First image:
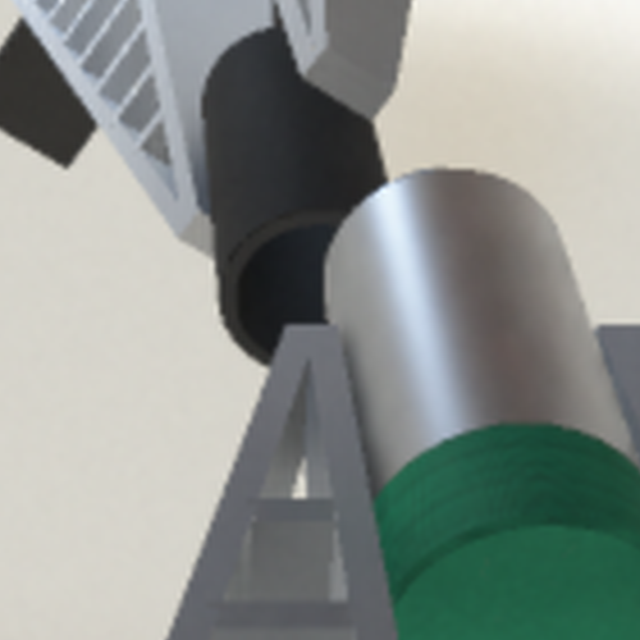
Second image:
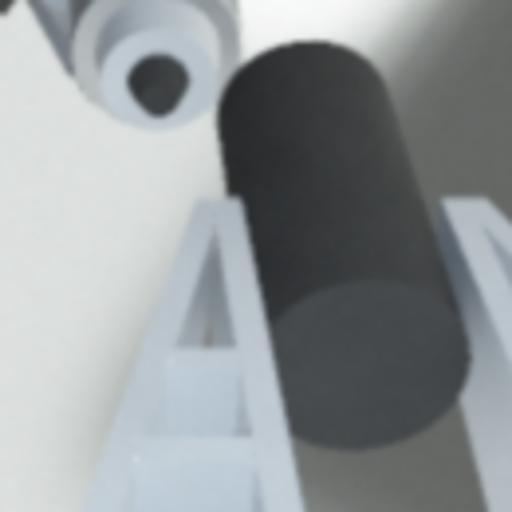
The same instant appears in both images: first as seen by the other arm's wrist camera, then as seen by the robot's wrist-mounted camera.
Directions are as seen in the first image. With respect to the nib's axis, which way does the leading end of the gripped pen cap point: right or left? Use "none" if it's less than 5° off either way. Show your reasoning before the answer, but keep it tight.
Leading end at [315, 295]
30 mm back along its center line: [293, 164]
If it were straight, that would be at [296, 157]
The difference has a component of 3.8 px left
At about 8.79 px/mm, that's 3.8 / 8.79 = 0.4 mm
Its tail end leans asin(0.4 / 30) = 1° that way, so its leading end points right
So: none
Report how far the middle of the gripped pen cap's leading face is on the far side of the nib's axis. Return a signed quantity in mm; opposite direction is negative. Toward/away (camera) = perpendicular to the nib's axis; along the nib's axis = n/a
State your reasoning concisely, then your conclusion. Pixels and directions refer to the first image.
The first image: leading end at [315, 295], nib at [427, 206]
The second image: leading end at [302, 115], nib at [159, 101]
Let g be the gap along the axis, d the offset away from the first image's camera, and s the offset to the right in the first image
s ≈ -12.4 mm
In the first image it looks -6.0 mm out along the axis: 0.5 g - 0.86 d - 0.05 s = -6.0
In the second image it looks 2.5 mm out along the axis: 0.48 g + 0.68 d + 0.55 s = 2.5
Solving: g = 4.7 mm, d = 10.4 mm
So: 10.4
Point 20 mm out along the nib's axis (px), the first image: [404, 113]
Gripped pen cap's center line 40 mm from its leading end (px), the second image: [351, 325]
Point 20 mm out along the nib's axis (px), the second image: [163, 191]
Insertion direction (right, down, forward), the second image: [0.03, -0.57, 0.82]
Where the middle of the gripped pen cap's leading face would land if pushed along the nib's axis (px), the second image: [298, 95]
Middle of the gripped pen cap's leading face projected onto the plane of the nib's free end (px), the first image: [318, 320]
